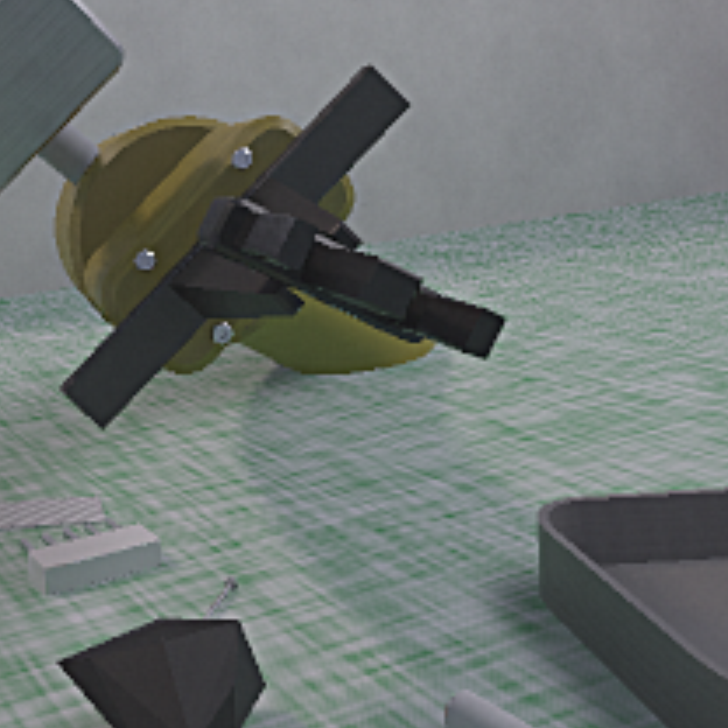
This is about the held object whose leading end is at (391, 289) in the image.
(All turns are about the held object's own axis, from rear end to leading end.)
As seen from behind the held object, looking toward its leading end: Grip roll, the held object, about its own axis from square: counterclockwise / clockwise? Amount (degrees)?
clockwise, 17.8 degrees
